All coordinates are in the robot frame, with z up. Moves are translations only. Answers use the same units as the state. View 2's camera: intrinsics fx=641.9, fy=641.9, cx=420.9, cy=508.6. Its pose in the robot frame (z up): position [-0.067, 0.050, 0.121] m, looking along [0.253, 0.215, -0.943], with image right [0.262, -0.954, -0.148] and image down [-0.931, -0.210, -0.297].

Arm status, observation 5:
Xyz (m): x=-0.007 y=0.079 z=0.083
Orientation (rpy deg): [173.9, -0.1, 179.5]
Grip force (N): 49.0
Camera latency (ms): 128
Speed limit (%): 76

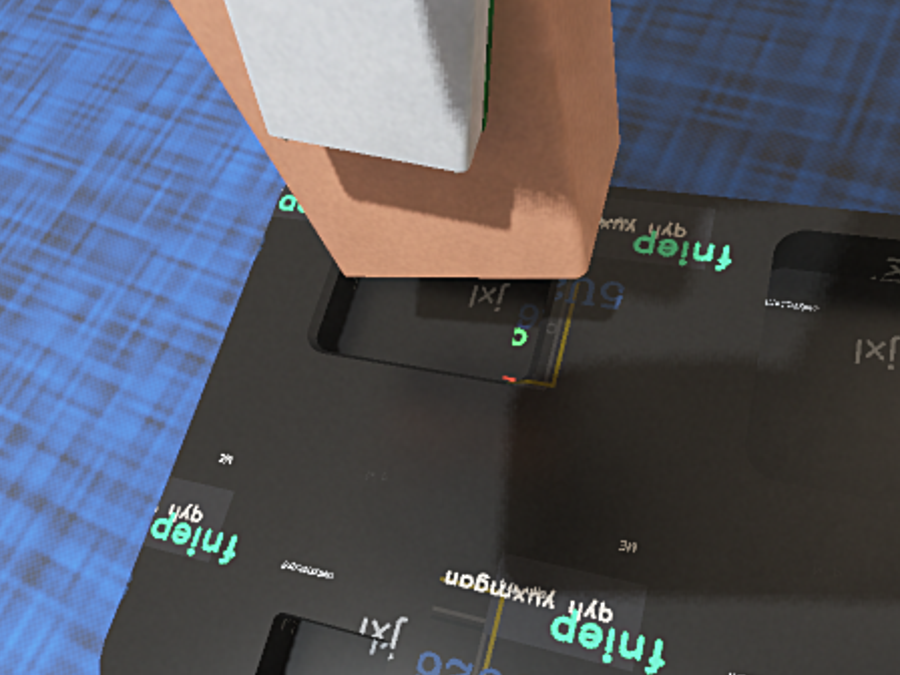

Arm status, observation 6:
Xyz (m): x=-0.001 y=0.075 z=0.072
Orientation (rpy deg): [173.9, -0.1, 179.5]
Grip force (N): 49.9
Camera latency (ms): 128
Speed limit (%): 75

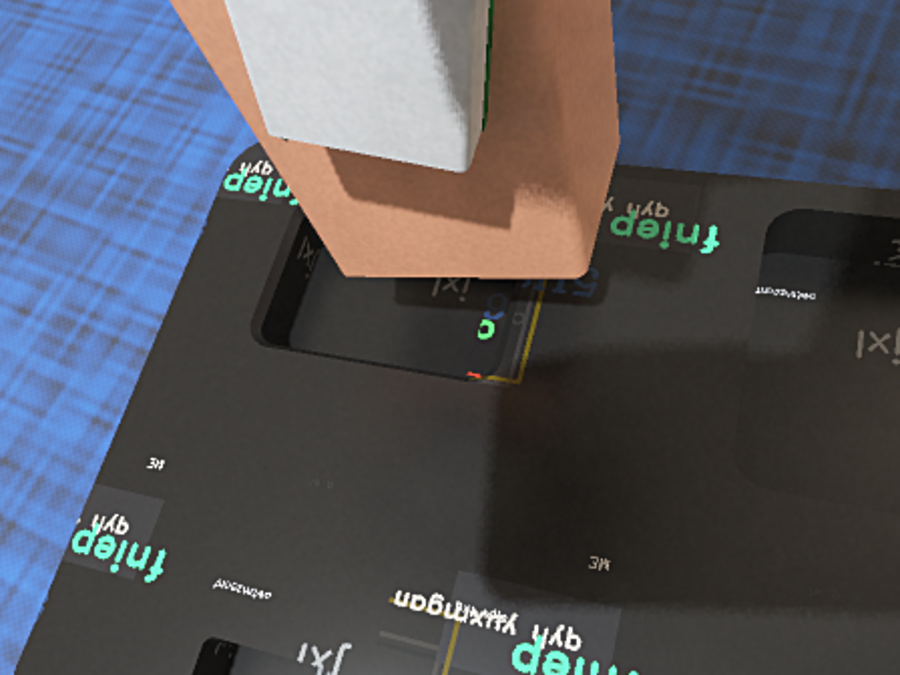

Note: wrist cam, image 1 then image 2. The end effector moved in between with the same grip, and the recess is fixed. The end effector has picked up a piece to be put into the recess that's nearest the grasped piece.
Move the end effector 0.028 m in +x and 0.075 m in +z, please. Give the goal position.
x=0.027 y=0.075 z=0.147

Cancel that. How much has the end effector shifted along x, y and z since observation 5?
x=0.006 y=-0.004 z=-0.011
